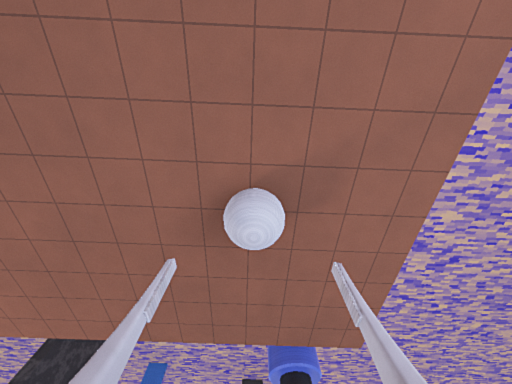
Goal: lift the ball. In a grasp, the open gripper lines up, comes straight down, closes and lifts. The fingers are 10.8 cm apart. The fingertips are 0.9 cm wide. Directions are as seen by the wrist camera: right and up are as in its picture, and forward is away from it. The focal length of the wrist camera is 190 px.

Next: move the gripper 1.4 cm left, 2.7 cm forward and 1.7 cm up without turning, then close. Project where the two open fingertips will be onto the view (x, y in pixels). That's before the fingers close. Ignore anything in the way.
(172, 230) and (302, 233)

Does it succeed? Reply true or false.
false

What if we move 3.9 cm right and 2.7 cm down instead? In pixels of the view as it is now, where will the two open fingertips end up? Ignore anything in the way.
(233, 301) and (389, 305)

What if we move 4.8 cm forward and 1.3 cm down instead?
(197, 257) and (312, 260)

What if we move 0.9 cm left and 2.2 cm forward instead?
(176, 252) and (309, 255)
